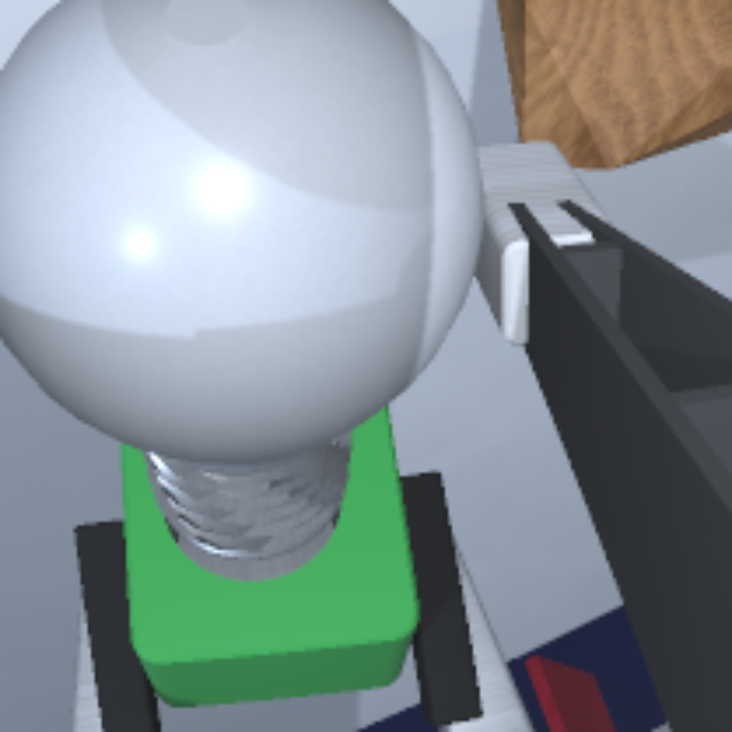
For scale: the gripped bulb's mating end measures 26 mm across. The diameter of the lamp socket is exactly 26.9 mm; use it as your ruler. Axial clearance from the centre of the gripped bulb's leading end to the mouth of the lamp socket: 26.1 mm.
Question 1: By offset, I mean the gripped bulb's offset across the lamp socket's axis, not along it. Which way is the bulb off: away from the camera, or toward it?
toward
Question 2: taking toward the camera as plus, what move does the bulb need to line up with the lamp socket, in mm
-6.9 mm
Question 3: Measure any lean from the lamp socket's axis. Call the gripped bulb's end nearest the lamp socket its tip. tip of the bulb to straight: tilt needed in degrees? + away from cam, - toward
+5°
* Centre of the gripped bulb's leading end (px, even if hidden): [250, 473]
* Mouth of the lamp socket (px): [252, 495]
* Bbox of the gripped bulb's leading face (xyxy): [160, 395, 342, 557]
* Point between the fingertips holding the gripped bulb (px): [225, 217]
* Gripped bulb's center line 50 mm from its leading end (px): [227, 240]
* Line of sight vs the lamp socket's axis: 21°
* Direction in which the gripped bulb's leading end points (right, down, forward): [0.04, 0.64, 0.77]
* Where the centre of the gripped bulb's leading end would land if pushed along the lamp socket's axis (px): [257, 538]
